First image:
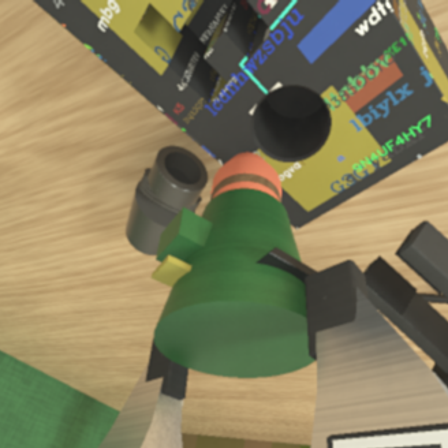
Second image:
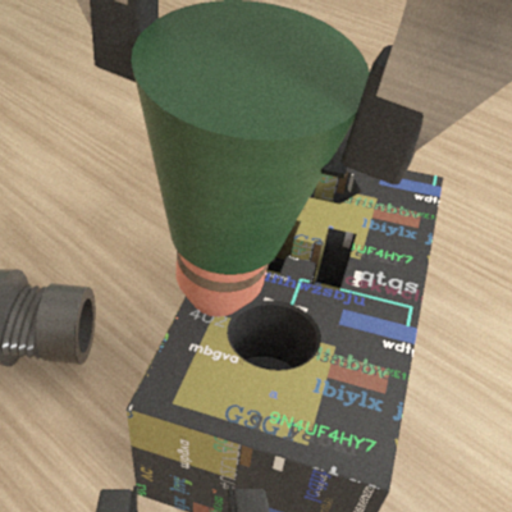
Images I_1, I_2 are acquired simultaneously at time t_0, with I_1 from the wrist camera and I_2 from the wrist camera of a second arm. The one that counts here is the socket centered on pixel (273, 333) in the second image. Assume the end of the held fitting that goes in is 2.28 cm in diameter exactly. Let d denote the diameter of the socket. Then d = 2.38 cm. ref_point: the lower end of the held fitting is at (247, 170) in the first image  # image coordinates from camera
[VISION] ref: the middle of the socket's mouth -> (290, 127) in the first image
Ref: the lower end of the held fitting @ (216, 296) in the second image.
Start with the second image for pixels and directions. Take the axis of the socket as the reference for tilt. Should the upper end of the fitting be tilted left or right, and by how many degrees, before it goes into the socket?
Left, 4 degrees

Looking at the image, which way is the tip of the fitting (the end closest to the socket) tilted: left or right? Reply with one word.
left

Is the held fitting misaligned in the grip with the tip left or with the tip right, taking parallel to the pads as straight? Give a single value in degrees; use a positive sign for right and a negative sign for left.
0

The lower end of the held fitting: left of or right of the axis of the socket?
Left

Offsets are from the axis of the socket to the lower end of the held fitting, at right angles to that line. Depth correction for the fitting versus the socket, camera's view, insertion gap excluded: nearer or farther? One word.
nearer
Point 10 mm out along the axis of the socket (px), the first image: (286, 147)
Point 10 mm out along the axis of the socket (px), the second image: (278, 308)
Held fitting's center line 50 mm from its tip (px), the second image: (239, 143)
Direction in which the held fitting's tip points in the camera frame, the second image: [-0.06, 0.56, 0.83]
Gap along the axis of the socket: 7 mm
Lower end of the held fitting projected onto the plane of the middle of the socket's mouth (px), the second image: (215, 314)
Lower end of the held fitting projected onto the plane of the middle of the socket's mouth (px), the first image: (250, 157)

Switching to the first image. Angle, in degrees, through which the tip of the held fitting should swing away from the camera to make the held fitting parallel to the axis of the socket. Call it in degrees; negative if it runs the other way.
-1
